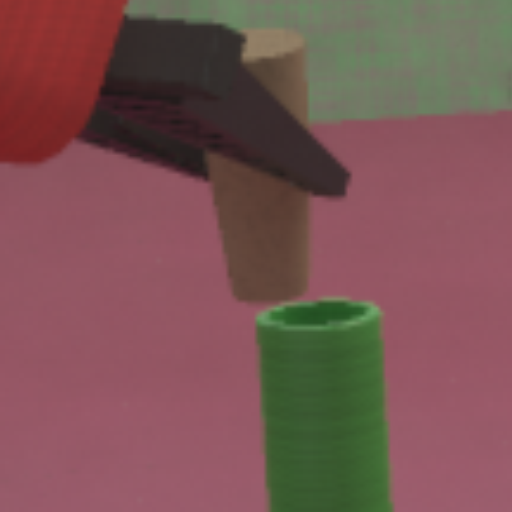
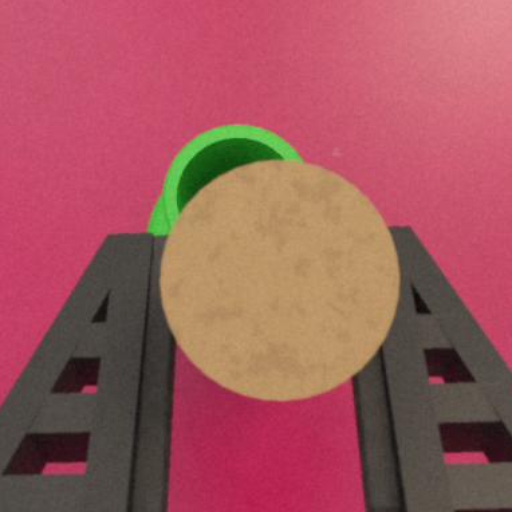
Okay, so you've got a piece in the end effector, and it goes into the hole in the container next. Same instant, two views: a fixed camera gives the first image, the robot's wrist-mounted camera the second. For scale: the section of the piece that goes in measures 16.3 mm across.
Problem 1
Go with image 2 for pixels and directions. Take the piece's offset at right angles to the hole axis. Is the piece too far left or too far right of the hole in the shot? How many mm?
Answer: Right, 1.4 mm
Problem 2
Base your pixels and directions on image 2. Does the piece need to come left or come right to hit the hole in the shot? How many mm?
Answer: Left, 1.4 mm
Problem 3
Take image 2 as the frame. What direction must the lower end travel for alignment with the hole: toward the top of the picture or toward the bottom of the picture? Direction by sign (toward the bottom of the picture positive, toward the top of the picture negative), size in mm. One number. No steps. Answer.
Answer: -11.4
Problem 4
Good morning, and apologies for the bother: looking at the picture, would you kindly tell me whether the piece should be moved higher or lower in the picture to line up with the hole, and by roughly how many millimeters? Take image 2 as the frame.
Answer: Higher, by 11.4 mm
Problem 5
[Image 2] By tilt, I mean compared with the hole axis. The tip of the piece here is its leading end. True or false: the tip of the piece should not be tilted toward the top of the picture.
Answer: True
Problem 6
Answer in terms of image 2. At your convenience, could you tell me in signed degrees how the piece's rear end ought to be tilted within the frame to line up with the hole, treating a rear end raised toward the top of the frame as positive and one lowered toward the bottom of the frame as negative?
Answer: +6°
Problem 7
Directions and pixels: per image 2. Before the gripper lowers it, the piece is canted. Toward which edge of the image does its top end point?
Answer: Right
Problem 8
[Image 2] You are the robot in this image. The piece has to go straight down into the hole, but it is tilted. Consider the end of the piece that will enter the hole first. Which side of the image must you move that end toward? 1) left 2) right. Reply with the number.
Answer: 2
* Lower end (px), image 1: (270, 290)
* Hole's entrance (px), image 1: (318, 313)
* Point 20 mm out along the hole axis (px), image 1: (310, 191)
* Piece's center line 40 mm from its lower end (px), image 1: (249, 47)
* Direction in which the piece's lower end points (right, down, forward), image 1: [0.05, 0.95, 0.32]
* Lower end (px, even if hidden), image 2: (246, 276)
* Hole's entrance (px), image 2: (237, 196)
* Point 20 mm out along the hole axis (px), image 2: (231, 159)
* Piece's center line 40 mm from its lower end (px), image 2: (280, 279)
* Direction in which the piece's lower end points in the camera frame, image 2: [-0.08, 0.05, 1.00]
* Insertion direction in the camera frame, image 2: [0.01, 0.16, 0.99]
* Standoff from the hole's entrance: 6.2 mm
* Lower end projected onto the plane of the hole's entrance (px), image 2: (247, 281)
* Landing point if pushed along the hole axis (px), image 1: (273, 328)
